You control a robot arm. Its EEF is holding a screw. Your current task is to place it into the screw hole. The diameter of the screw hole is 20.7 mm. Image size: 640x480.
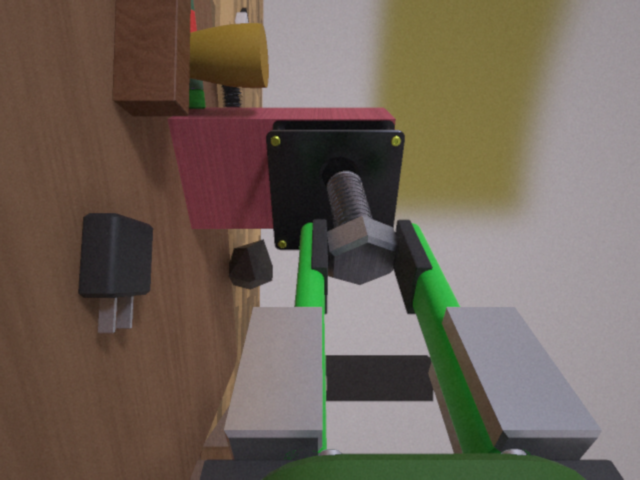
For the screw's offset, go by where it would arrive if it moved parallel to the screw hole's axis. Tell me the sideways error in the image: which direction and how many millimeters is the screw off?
Right, 1.8 mm
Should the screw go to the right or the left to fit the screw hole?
It should go to the left.
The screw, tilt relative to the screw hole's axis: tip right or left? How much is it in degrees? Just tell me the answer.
left, 3 degrees
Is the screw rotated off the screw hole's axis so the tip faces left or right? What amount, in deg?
left, 3 degrees
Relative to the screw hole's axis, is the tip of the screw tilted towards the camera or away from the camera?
towards
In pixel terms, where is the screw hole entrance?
(339, 177)
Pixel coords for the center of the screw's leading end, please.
(343, 184)
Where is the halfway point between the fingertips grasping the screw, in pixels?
(359, 242)
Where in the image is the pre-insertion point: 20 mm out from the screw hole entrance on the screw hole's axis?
(341, 189)
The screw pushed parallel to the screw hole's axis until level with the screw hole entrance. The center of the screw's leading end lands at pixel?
(342, 177)
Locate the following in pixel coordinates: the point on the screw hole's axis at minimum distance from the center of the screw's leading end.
(340, 184)
